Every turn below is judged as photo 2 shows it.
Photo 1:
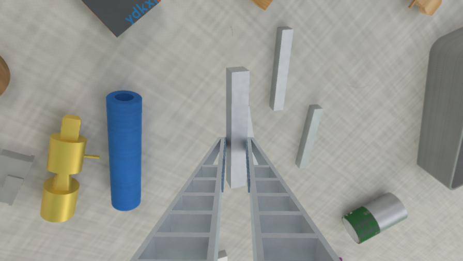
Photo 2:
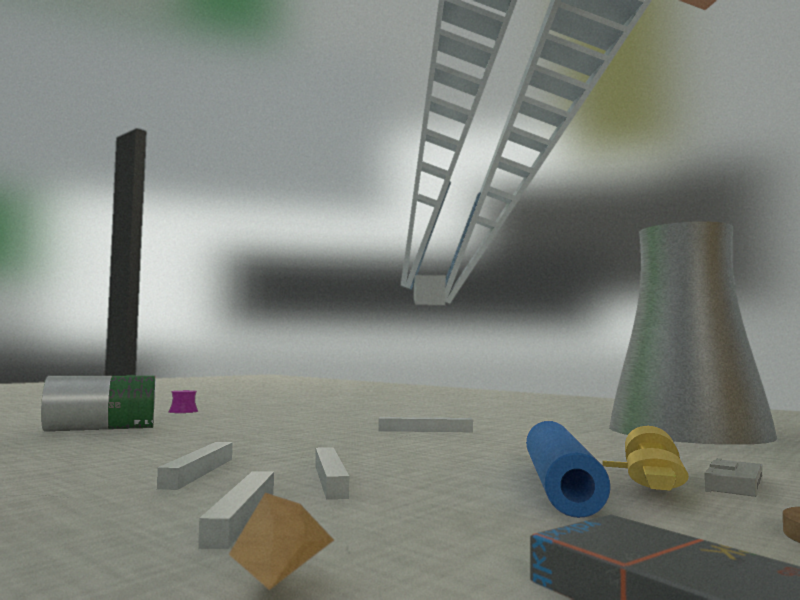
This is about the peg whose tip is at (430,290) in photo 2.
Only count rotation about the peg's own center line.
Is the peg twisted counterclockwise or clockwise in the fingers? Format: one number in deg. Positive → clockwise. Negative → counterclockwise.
-20
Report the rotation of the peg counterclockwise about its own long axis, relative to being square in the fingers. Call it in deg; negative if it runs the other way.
20
